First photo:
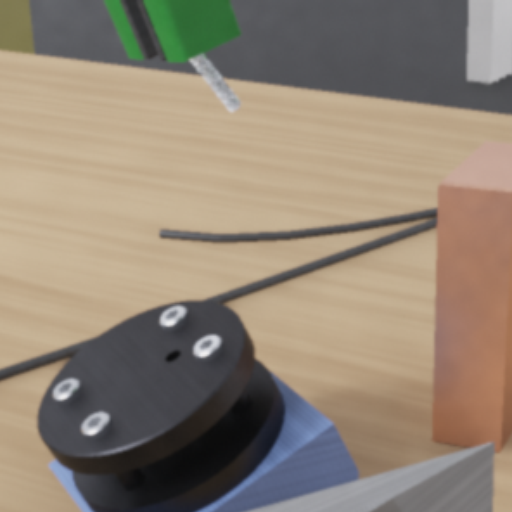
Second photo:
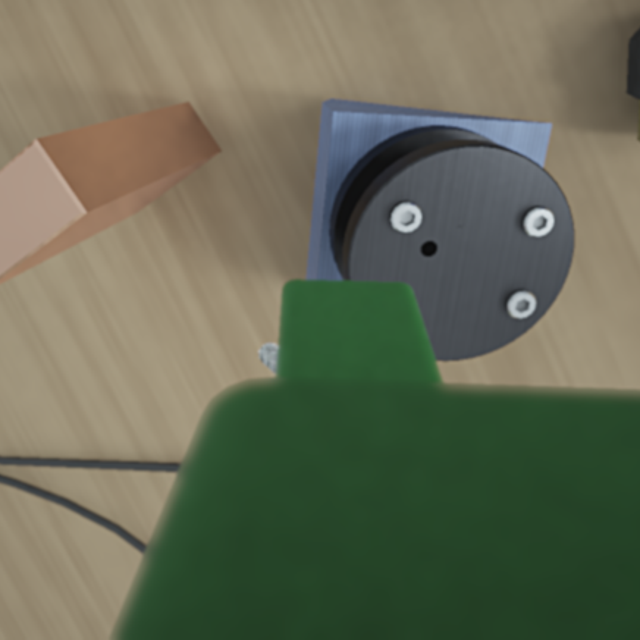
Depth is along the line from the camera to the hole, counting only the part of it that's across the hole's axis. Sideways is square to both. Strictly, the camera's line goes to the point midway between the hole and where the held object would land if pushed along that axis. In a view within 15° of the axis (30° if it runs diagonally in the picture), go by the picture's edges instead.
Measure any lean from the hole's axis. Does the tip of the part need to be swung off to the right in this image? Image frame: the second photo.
Yes.

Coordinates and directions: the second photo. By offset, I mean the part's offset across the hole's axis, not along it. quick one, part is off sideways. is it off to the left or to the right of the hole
to the left

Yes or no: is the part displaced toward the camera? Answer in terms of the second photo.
Yes

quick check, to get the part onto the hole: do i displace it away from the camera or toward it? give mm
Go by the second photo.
away from the camera, 19 mm

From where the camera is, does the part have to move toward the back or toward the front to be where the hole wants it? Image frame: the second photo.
back
